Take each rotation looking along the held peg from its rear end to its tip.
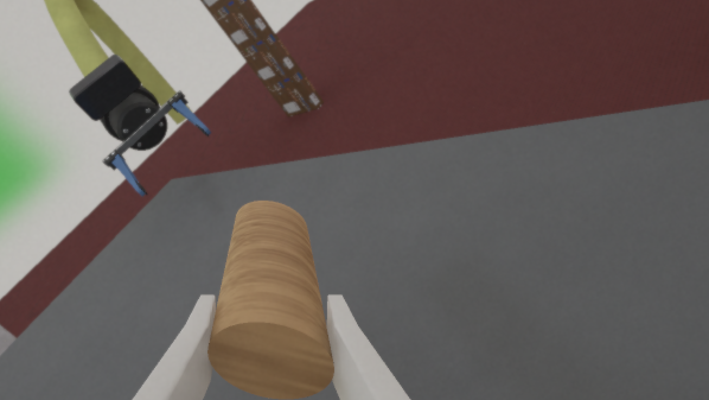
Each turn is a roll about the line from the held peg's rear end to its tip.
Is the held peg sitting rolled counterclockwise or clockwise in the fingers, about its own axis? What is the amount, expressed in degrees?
clockwise, 16°
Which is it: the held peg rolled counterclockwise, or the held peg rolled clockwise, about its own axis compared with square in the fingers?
clockwise
